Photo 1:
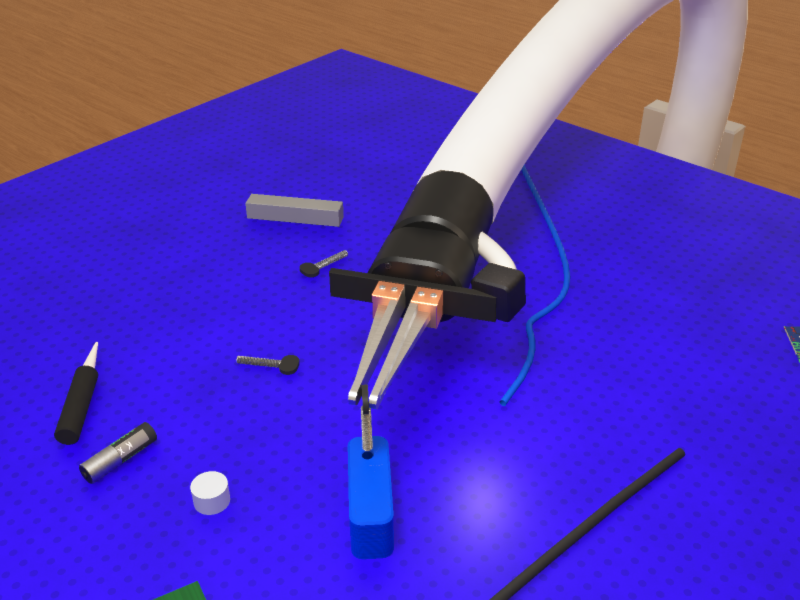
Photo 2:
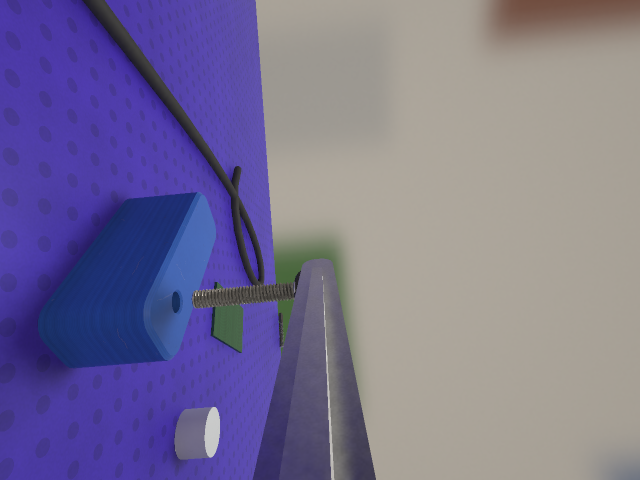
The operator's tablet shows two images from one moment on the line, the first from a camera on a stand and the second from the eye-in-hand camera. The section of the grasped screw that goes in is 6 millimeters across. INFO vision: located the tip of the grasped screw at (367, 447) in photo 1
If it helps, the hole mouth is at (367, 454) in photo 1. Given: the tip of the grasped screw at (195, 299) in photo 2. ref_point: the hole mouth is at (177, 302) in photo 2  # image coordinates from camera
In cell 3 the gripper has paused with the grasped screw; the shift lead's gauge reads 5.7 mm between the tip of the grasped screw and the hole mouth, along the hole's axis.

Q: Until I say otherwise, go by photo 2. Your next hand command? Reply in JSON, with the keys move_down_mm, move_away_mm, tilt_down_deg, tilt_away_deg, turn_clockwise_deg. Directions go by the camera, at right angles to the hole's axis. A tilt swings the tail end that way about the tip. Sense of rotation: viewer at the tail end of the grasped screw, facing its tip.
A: {"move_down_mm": 0.3, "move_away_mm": 0.1, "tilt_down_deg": 0, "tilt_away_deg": 0, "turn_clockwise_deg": 0}
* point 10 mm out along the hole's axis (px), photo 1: (366, 442)
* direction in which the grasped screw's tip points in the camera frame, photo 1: [0.01, 0.80, 0.59]
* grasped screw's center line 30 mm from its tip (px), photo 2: (288, 291)
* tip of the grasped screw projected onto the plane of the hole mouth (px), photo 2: (177, 301)
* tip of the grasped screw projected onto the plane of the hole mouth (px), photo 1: (367, 454)
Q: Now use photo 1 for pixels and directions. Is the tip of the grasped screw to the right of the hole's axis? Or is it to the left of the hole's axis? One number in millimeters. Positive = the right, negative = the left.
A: +0.3
